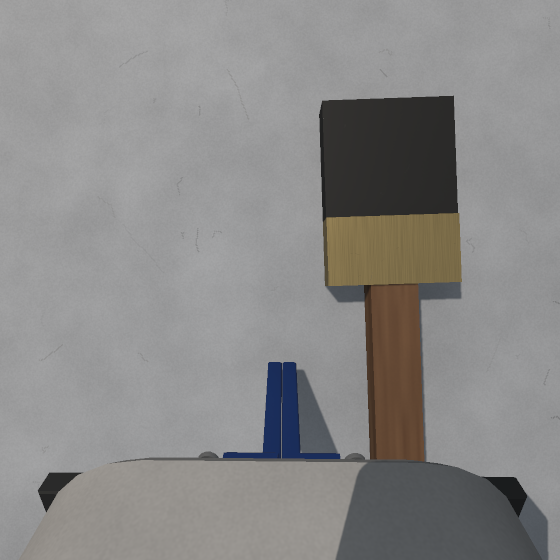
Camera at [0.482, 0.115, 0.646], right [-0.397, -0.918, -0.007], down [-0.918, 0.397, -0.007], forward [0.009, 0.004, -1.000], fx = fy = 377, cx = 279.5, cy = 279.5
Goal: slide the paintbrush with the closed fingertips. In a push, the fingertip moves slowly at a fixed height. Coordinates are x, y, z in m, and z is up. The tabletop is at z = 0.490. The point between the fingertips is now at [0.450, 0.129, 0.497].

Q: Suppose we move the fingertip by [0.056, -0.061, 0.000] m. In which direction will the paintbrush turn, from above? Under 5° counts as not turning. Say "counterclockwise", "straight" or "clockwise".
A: clockwise
